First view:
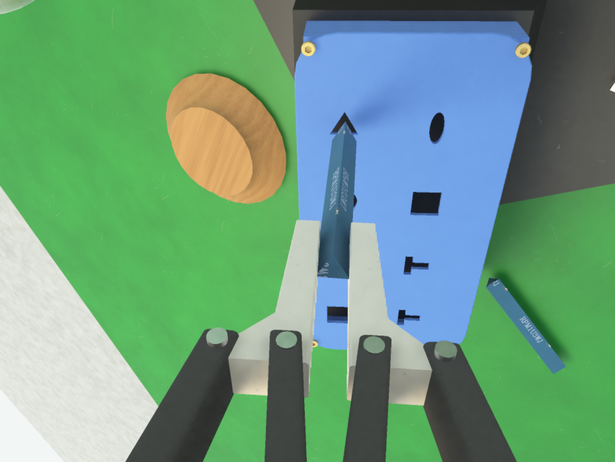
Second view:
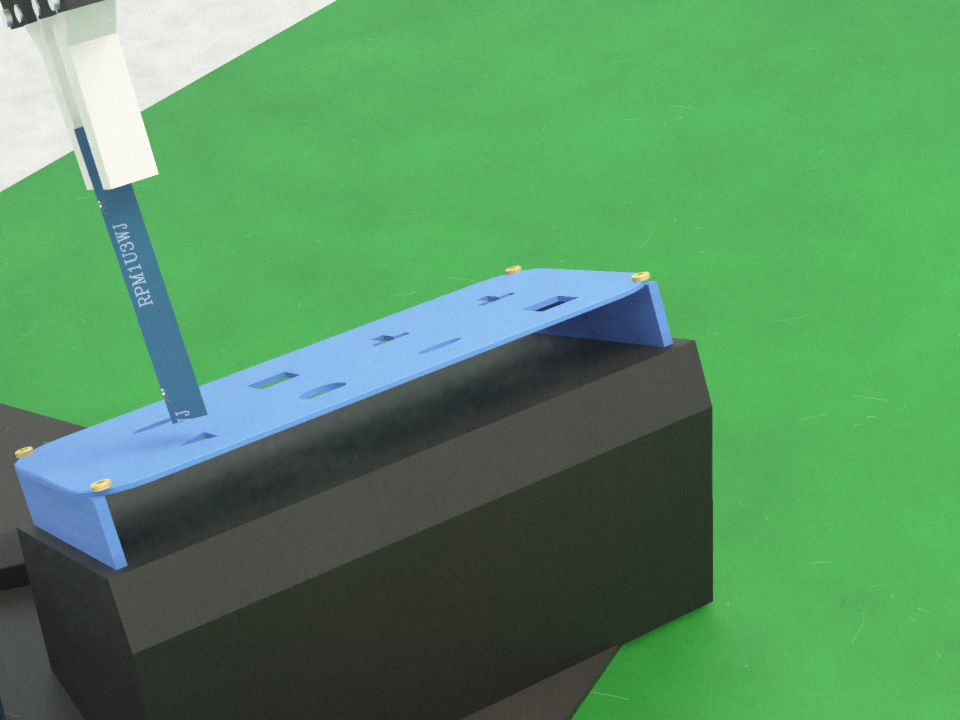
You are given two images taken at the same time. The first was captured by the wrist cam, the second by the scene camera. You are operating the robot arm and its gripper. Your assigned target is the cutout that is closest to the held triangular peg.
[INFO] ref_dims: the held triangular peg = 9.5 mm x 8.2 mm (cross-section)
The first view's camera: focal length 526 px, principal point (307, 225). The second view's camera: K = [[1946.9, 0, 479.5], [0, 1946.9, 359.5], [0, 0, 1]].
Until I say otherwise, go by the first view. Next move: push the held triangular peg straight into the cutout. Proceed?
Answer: Yes. It's lined up and straight, so push it straight in.
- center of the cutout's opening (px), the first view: (344, 127)
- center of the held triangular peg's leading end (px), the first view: (344, 134)
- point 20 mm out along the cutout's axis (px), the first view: (343, 152)
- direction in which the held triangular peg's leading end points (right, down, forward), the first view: [0.10, -0.60, 0.80]
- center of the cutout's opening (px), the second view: (199, 438)
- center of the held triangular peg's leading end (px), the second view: (192, 416)
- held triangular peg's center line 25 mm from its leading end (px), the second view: (161, 325)
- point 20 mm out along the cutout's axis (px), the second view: (176, 365)
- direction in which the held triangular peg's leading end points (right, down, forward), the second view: [0.27, 0.93, 0.24]
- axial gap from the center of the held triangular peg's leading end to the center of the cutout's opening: 6.0 mm
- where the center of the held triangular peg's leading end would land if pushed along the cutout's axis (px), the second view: (199, 438)
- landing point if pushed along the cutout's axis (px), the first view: (344, 127)
